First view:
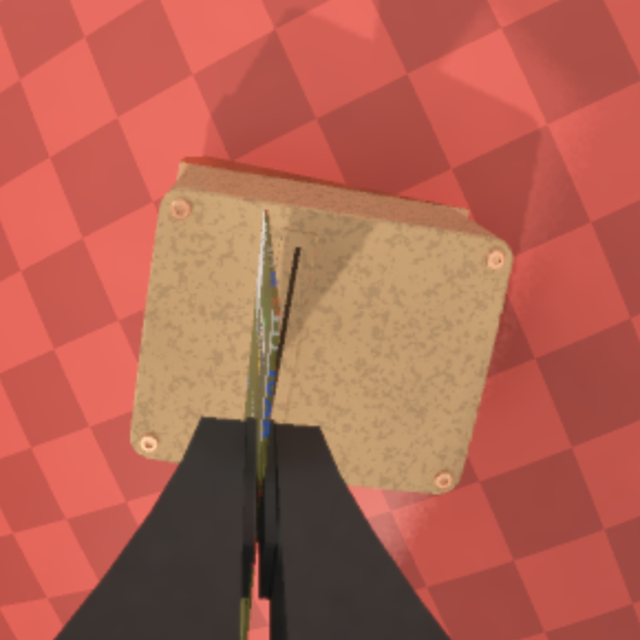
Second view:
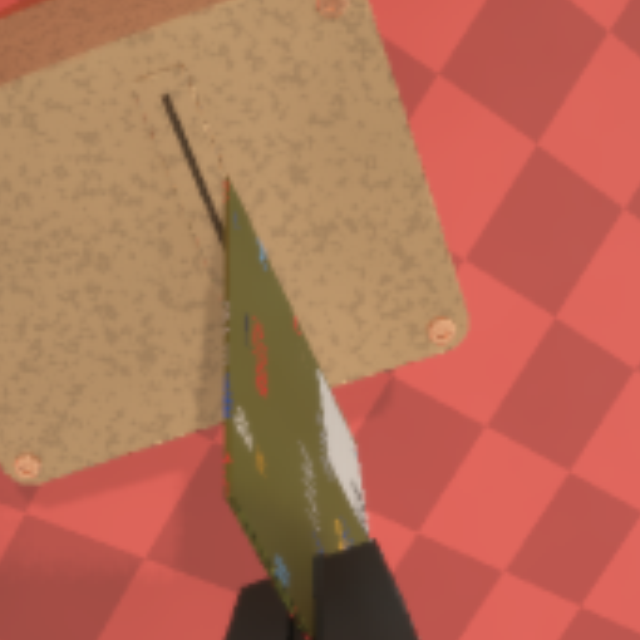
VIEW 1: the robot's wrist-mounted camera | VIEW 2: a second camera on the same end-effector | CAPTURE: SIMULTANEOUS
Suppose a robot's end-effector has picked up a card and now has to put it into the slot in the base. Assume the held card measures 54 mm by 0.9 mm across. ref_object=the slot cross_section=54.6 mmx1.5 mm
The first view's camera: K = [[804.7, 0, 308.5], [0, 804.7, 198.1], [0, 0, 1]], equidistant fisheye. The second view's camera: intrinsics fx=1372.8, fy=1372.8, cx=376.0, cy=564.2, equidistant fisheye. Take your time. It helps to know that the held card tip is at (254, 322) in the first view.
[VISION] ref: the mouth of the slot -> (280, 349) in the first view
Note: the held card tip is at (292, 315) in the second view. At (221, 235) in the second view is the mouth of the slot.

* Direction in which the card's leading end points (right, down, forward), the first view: [-0.07, -0.14, 0.99]
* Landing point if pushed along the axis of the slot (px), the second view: (288, 273)
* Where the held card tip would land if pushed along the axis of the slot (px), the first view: (254, 304)
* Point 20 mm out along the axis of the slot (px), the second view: (221, 287)
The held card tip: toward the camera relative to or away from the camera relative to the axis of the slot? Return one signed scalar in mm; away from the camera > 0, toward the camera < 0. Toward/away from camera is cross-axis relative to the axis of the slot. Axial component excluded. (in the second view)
7.9
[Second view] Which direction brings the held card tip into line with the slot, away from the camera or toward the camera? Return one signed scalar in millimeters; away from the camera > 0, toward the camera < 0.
-7.9
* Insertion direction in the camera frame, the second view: [-0.10, -0.62, 0.78]
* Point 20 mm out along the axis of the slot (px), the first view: (283, 376)
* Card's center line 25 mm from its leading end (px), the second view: (300, 394)
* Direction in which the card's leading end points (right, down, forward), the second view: [-0.10, -0.62, 0.78]
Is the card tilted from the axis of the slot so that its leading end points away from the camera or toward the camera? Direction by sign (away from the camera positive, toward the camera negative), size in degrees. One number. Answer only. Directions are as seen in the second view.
0
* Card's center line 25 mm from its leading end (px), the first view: (255, 357)
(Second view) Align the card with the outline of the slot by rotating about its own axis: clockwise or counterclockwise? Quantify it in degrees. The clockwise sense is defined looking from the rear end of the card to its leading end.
Clockwise, 4 degrees
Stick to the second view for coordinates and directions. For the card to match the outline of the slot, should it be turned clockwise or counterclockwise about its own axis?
Clockwise
